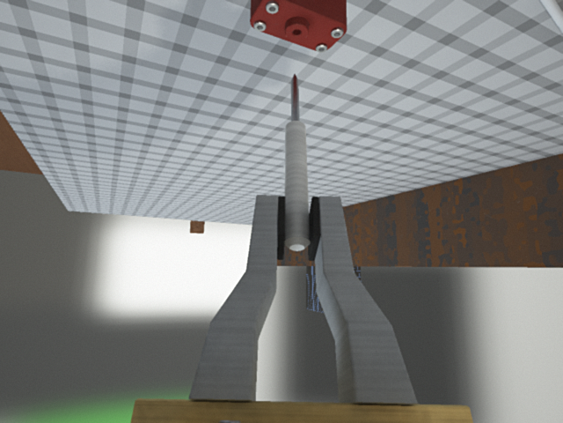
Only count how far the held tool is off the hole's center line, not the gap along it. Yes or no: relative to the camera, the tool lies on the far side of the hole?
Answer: Yes

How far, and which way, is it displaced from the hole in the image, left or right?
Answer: 0.9 mm left

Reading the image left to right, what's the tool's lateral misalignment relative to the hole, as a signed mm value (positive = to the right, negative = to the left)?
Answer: -0.9 mm

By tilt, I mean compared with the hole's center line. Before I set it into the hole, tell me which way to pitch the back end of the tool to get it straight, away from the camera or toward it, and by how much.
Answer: Away from the camera by 22°
